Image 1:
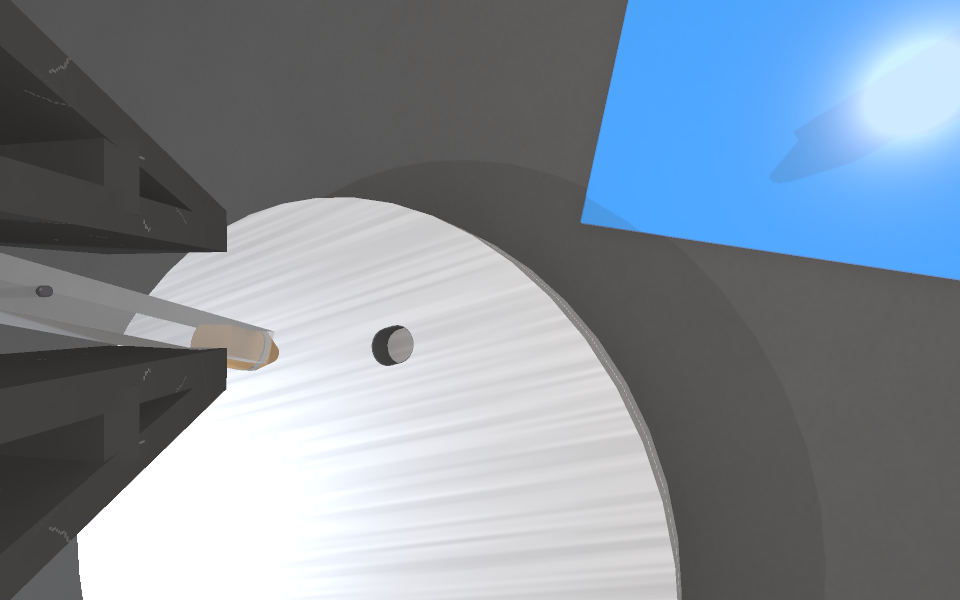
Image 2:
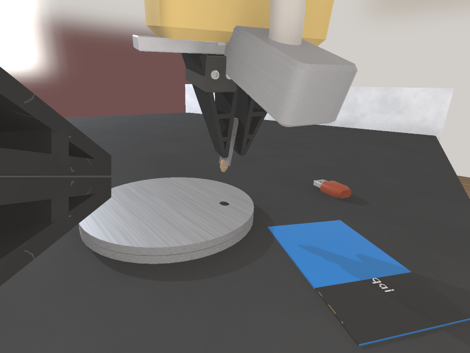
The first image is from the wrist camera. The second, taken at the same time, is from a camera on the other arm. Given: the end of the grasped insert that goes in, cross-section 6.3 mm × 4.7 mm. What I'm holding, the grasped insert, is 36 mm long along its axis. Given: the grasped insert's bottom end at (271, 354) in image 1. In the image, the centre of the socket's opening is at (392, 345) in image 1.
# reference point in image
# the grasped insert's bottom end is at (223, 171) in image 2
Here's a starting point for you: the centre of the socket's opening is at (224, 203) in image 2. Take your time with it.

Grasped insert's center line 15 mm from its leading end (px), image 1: (141, 324)
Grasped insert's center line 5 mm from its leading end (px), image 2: (224, 164)
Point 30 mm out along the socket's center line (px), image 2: (225, 161)
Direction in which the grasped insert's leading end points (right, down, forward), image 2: [-0.18, 0.98, 0.12]
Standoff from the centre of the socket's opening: 22.5 mm
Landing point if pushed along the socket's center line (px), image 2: (222, 202)
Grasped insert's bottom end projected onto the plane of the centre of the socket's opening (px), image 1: (379, 349)
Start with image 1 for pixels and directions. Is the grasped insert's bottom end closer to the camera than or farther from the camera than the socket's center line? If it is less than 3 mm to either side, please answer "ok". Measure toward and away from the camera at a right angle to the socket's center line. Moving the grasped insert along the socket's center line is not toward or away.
ok
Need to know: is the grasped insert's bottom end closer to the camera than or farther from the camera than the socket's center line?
Farther
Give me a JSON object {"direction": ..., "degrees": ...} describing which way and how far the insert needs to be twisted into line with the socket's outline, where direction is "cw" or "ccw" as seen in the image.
{"direction": "ccw", "degrees": 15}
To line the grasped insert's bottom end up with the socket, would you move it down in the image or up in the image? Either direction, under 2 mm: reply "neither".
neither
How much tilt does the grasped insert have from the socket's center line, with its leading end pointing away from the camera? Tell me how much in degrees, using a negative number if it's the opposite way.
-5
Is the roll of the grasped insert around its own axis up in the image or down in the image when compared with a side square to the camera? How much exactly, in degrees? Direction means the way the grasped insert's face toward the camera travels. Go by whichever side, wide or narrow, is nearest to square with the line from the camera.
7° up
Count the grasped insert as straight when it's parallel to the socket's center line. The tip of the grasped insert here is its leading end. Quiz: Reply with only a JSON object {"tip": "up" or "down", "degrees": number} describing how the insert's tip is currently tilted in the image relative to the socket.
{"tip": "down", "degrees": 12}
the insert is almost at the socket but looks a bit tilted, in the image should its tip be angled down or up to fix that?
its tip should be angled up.
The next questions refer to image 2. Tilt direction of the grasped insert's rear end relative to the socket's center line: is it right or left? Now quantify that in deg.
9° right
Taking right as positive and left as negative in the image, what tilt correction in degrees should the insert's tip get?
9°
